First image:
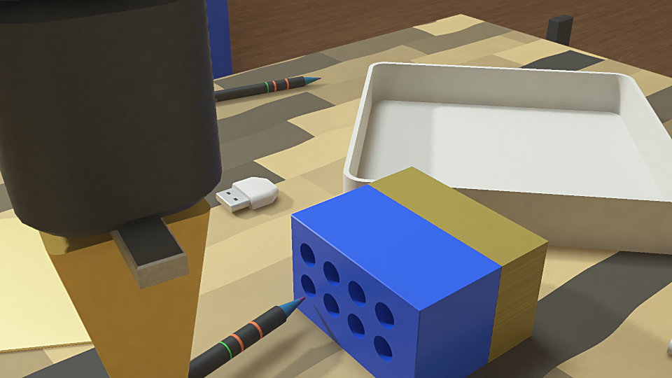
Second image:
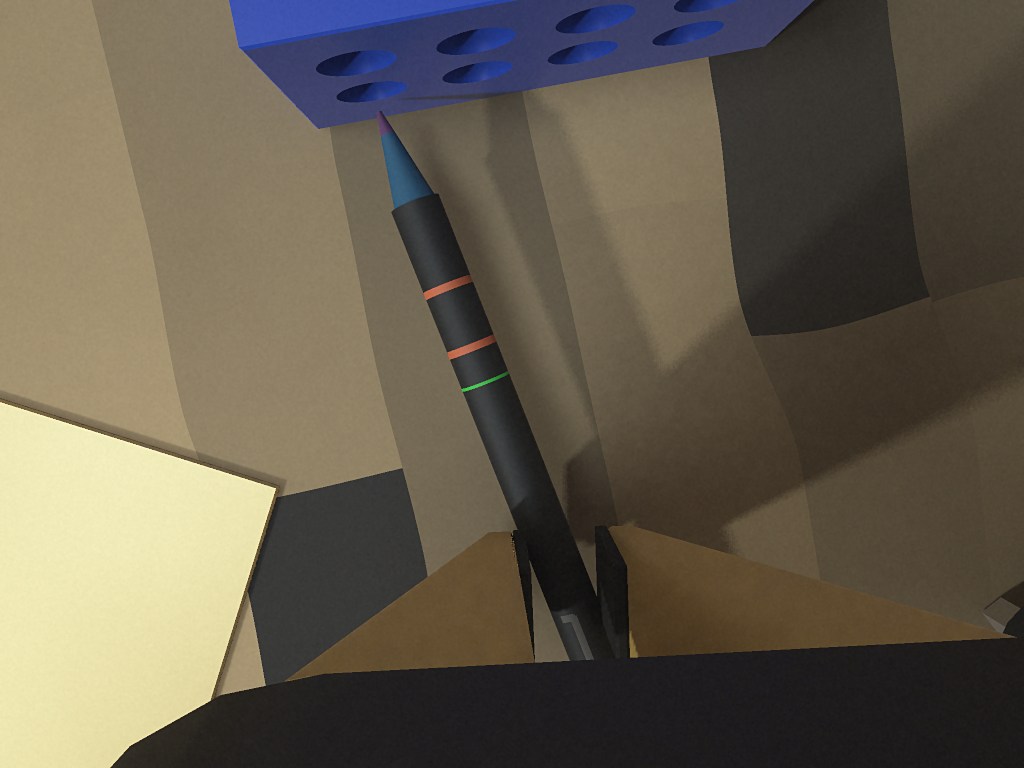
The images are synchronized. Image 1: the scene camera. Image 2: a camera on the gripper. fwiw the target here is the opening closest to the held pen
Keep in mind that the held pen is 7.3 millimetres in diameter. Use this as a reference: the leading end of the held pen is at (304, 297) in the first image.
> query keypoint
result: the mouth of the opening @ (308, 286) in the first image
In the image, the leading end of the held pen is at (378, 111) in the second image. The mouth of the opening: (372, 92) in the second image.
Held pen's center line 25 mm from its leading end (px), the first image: (258, 328)
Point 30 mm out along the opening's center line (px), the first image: (241, 317)
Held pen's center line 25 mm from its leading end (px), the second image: (443, 276)
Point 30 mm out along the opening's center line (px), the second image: (414, 307)
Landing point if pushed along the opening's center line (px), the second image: (376, 99)
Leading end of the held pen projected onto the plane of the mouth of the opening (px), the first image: (308, 295)
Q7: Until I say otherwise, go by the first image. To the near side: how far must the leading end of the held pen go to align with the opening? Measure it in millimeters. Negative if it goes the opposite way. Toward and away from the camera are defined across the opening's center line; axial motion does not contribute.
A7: 3
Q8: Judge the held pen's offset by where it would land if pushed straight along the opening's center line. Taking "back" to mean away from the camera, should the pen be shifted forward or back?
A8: forward
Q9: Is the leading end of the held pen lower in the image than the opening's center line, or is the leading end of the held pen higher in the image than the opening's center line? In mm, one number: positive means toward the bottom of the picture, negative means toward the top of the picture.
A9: 3
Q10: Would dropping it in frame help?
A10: No
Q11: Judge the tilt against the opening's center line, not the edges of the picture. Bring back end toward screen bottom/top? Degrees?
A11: Toward screen top, 7°
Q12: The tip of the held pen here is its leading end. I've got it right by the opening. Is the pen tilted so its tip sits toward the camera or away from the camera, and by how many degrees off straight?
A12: Tip away from the camera, 8°
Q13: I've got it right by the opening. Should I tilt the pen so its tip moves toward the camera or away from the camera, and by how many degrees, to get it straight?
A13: Tip toward the camera, 8°
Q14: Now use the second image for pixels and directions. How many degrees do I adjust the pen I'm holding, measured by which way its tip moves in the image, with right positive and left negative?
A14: 11°
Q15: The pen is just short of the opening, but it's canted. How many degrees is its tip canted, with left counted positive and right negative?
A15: +11°
